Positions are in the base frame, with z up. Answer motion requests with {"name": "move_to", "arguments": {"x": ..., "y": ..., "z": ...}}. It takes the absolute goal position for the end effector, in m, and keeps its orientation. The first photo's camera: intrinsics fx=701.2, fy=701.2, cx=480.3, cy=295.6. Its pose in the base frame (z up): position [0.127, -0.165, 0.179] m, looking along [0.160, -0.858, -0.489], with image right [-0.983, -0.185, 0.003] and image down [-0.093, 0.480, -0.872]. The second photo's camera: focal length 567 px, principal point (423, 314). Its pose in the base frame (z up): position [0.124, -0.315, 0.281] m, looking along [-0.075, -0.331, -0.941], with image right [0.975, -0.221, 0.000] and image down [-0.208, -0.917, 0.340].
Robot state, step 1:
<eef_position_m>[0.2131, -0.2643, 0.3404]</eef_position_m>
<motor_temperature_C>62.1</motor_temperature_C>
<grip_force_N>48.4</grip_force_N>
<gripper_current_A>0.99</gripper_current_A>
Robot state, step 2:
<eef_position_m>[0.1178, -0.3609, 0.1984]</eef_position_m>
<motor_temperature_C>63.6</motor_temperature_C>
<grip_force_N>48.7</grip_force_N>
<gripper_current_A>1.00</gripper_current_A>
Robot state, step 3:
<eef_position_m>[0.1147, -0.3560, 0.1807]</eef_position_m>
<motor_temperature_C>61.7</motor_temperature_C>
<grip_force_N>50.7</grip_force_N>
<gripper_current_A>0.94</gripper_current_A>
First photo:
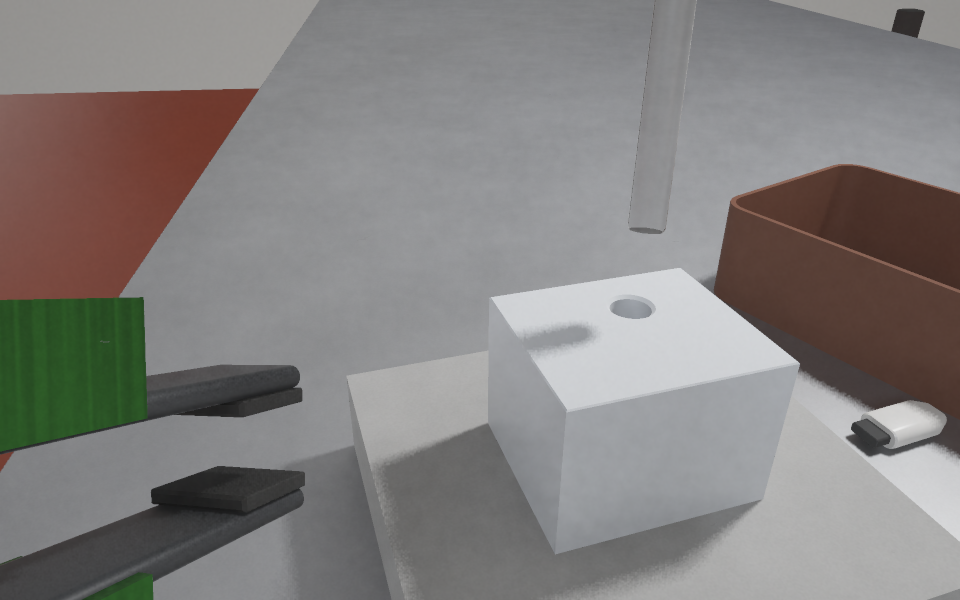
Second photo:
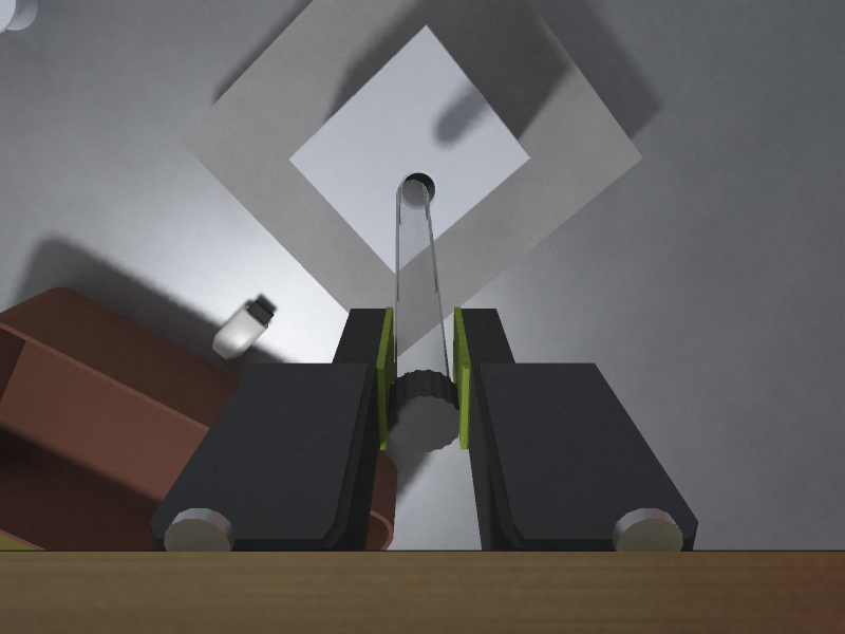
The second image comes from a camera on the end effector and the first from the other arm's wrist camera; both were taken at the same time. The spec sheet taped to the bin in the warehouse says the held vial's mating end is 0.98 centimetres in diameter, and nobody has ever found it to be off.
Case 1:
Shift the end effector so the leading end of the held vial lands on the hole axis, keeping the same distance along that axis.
{"name": "move_to", "arguments": {"x": 0.1160, "y": -0.3584, "z": 0.1807}}
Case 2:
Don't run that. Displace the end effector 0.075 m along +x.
{"name": "move_to", "arguments": {"x": 0.1897, "y": -0.3560, "z": 0.1807}}
